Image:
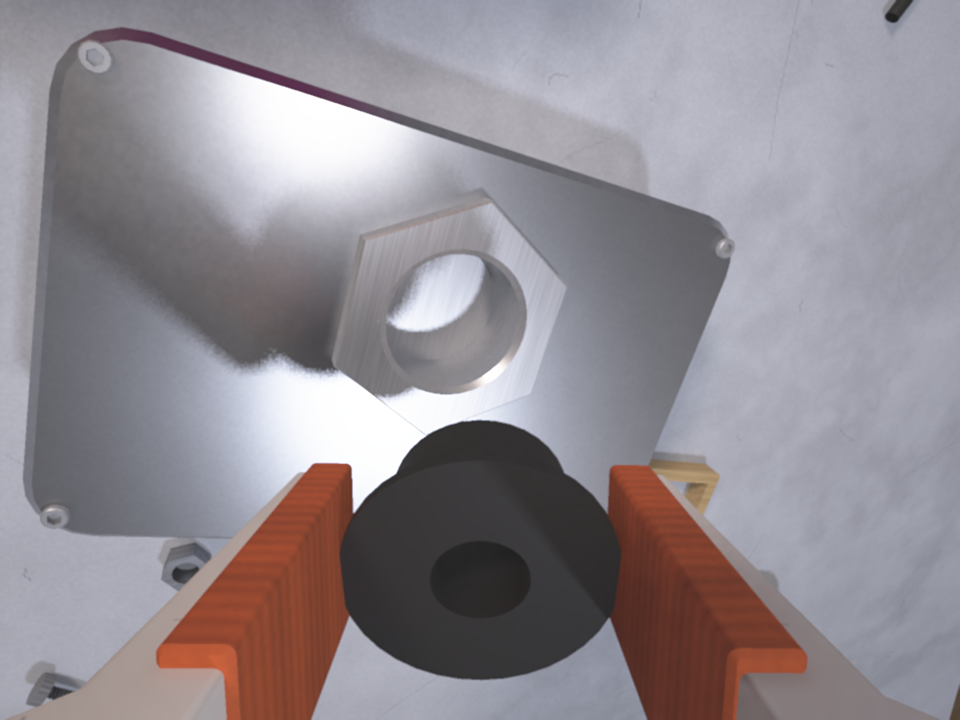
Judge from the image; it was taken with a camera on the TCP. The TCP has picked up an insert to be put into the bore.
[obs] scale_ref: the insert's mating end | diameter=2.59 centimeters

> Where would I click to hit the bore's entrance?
(456, 325)
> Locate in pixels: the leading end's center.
(480, 495)
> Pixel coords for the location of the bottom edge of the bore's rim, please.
(457, 388)
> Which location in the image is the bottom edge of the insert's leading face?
(480, 563)
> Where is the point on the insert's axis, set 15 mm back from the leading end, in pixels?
(480, 569)
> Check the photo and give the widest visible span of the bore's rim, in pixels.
140 px
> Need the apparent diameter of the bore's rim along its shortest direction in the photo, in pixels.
126 px
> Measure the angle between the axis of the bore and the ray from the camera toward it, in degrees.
26 degrees
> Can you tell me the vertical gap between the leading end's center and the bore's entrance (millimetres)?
31 mm
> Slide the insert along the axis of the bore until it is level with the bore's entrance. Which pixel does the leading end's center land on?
(426, 404)
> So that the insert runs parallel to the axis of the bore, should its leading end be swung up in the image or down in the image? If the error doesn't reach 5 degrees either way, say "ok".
ok
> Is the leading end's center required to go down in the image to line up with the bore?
No
